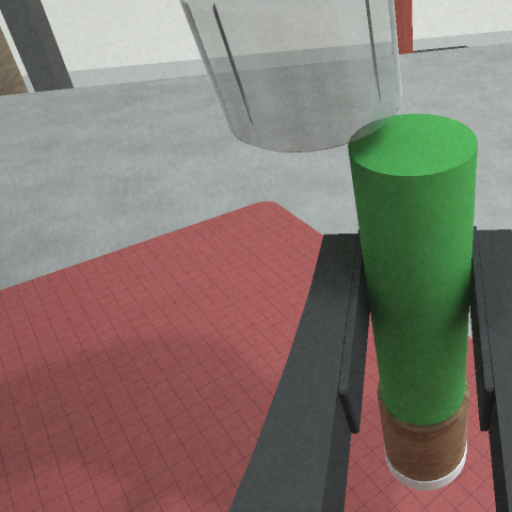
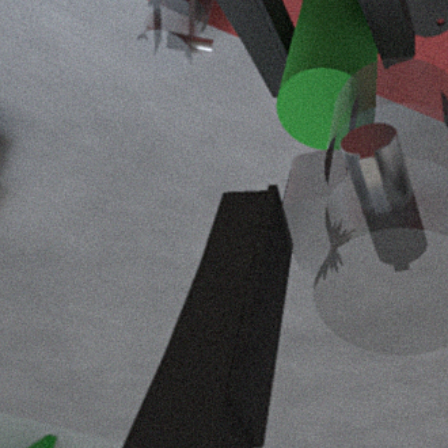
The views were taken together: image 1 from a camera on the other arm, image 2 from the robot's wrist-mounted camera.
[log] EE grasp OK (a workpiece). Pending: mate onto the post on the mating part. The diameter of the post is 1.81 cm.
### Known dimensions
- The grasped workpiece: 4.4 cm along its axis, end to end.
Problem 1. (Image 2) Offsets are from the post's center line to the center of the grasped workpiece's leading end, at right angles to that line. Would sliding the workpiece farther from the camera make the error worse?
No
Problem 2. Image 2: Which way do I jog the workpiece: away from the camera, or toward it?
away
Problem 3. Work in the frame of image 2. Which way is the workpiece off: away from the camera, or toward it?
toward
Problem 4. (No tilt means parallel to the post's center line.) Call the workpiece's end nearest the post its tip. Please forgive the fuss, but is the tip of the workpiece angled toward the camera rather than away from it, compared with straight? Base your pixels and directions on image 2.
No
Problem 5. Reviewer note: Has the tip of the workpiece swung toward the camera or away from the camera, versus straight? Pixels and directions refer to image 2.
The tip has swung 5° away from the camera.
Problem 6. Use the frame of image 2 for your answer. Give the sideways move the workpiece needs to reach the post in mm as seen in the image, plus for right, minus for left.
-14 mm
